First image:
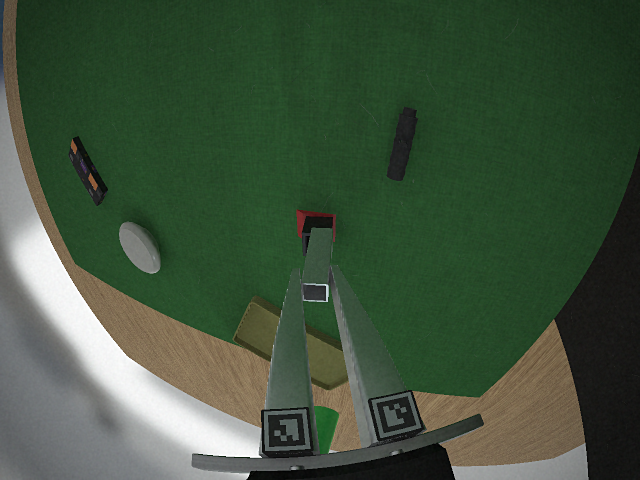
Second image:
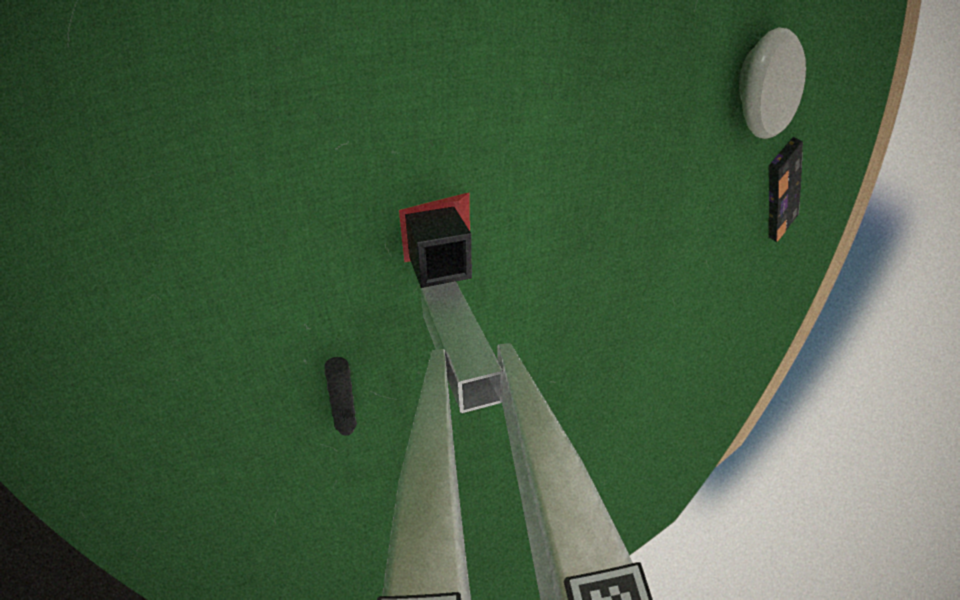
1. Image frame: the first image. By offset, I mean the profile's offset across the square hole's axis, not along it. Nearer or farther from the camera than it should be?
nearer

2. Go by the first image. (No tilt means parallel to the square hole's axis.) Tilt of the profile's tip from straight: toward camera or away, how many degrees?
Toward, 2.3°

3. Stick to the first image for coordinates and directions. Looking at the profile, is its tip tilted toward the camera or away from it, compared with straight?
toward

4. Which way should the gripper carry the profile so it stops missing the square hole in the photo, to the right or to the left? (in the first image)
It should carry it to the left.
